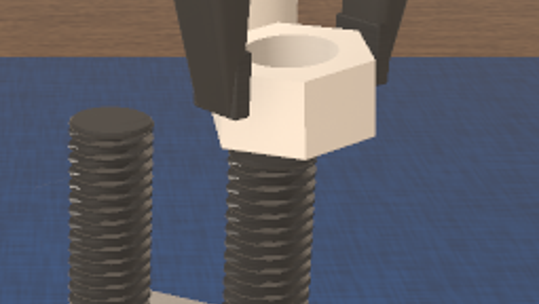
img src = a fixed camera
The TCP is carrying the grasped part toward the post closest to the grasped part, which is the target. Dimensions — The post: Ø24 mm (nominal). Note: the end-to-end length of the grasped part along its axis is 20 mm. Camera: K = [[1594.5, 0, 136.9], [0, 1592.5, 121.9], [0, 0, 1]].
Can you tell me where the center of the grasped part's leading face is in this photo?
(292, 125)
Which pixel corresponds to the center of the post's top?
(272, 148)
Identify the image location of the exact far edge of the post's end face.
(273, 134)
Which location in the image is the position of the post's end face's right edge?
(314, 150)
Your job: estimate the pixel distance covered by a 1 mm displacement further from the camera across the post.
1.3
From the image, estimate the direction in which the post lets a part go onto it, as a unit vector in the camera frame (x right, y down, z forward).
[-0.01, 0.94, 0.33]
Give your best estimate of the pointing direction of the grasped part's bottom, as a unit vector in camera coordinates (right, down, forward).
[0.06, 0.92, 0.38]
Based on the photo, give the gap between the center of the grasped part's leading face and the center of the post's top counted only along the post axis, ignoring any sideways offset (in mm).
8.4 mm
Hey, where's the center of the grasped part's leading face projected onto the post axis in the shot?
(274, 118)
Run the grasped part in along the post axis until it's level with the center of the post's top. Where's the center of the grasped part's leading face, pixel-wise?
(290, 156)
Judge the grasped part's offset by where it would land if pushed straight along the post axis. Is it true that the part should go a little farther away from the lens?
Yes
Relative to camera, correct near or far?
Far
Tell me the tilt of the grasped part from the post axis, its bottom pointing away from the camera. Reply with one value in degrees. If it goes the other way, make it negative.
3.4
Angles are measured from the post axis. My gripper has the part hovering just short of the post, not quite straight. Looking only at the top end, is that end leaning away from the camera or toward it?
Toward the camera.
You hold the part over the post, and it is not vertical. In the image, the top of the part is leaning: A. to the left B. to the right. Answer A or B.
A
